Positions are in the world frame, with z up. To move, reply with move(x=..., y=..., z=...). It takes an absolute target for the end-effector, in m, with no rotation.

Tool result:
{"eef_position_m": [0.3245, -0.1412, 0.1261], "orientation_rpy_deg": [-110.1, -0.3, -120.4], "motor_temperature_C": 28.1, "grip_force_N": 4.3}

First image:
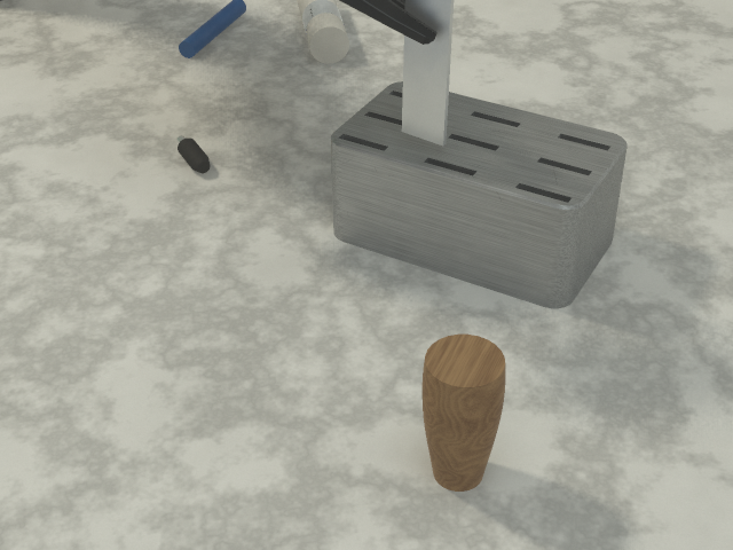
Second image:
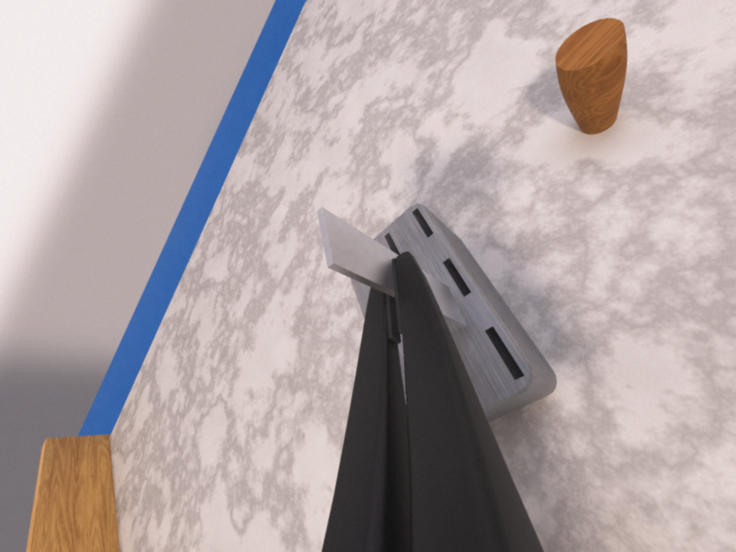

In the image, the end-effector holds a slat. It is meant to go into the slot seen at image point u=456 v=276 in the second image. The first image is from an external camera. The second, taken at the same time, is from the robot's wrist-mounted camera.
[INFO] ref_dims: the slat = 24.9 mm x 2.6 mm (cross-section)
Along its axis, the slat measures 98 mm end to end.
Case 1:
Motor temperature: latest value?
28.1 C
